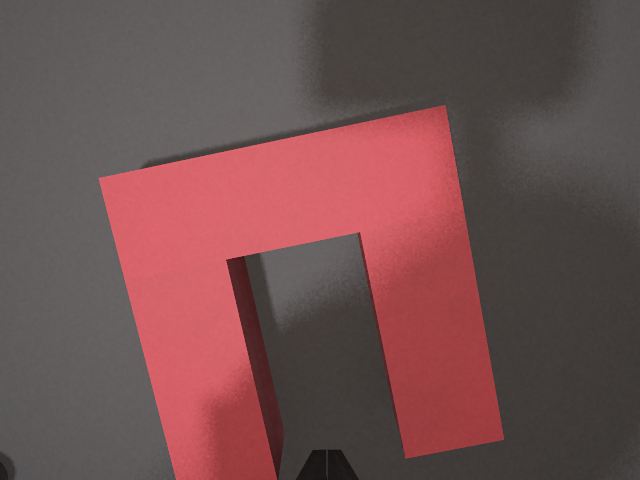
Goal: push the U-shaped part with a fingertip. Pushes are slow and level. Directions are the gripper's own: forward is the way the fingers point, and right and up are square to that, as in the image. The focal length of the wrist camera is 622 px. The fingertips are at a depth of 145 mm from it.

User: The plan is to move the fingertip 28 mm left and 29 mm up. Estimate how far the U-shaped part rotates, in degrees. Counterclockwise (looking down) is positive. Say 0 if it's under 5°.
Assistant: -25
